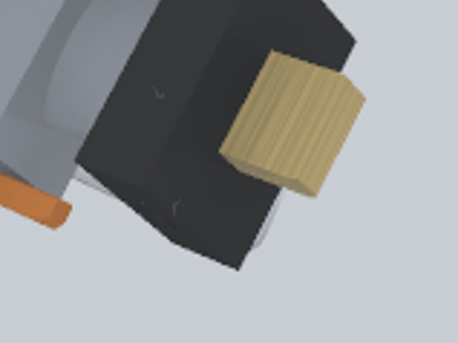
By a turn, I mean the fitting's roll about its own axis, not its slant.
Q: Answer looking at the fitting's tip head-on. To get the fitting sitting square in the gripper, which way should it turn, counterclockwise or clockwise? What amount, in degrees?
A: counterclockwise, 7.4°
